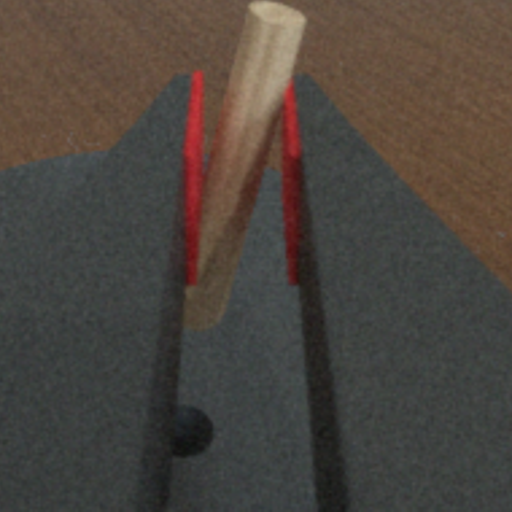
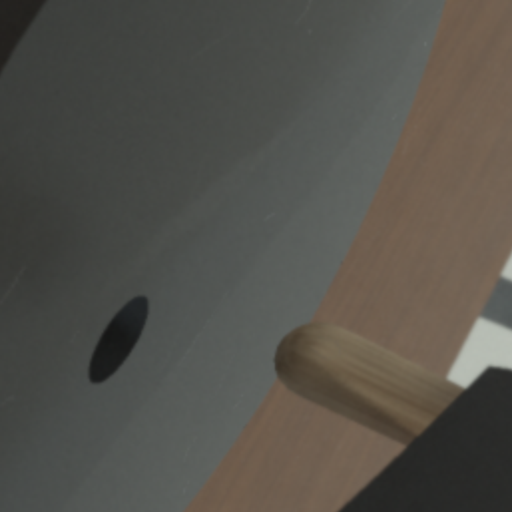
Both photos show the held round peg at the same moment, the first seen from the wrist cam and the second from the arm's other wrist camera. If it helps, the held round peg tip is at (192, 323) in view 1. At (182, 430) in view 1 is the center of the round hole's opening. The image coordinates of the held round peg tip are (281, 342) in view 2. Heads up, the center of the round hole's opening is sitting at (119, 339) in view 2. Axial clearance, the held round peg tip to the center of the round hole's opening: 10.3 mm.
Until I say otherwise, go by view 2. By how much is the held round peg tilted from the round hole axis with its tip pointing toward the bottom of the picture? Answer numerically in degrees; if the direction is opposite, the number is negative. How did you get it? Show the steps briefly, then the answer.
Tip at (281, 342)
10 mm back along its center line: (385, 392)
If it were straight, that would be at (388, 383)
The difference has a component of 9.0 px toward the bottom of the picture
At about 10.84 px/mm, that's 9.0 / 10.84 = 0.8 mm
Its tail end leans asin(0.8 / 10) = 5° that way, so its tip points toward the top of the picture
Final answer: -5
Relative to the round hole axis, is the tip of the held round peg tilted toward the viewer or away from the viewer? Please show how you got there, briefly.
Tip at (281, 342)
10 mm back along its center line: (385, 392)
If it were straight, that would be at (388, 383)
The difference has a component of 1.9 px away from the viewer
At about 1.62 px/mm, that's 1.9 / 1.62 = 1.2 mm
Its tail end leans asin(1.2 / 10) = 7° that way, so its tip points toward the viewer
Final answer: Toward
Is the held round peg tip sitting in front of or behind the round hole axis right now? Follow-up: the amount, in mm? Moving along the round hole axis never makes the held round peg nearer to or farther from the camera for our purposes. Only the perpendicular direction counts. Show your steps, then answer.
View 2: tip at (281, 342), round hole at (119, 339)
View 1: tip at (192, 323), round hole at (182, 430)
Let g be the gap along the axis, d the offset away from view 2's camera, and s the offset downward in view 2
s ≈ -4.7 mm
In view 2 it looks 11.3 mm out along the axis: 0.95 g + 0.3 d + 0.01 s = 11.3
In view 1 it looks -0.1 mm across the axis (right is positive): 0.67 d + 0.74 s = -0.1
Solving: g = 10.4 mm, d = 5.0 mm
Final answer: Behind, 5.0 mm
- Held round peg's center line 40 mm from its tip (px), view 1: (267, 49)
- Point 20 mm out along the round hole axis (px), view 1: (196, 295)
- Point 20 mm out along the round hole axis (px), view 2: (353, 426)
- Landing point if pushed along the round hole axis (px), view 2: (165, 298)
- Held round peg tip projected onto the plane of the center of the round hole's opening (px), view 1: (185, 388)
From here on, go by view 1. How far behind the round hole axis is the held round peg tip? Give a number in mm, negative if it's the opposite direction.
6.9
